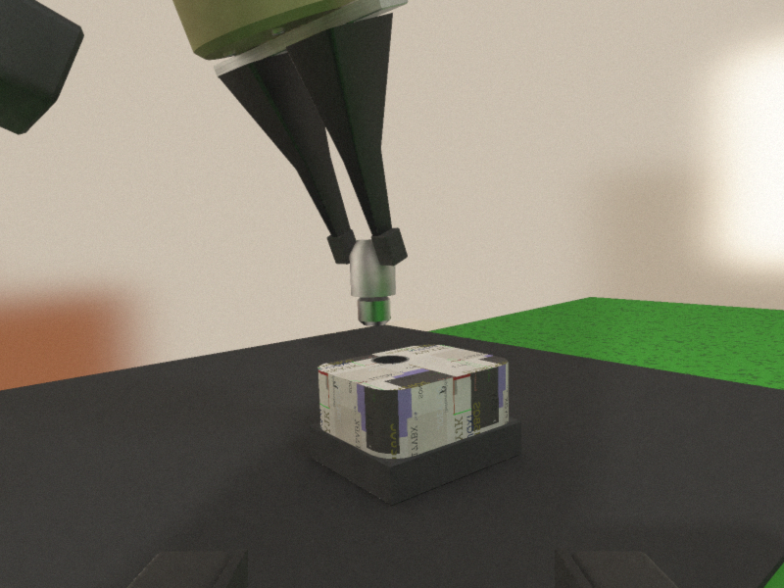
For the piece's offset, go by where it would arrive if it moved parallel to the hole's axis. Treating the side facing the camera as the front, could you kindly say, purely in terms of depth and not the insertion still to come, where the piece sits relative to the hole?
Behind it
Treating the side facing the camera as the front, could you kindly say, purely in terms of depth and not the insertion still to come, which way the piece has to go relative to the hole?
Toward the front
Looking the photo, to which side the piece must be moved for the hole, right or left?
Right
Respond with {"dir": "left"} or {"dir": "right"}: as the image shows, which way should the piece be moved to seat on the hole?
{"dir": "right"}
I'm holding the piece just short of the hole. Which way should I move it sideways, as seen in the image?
Right.
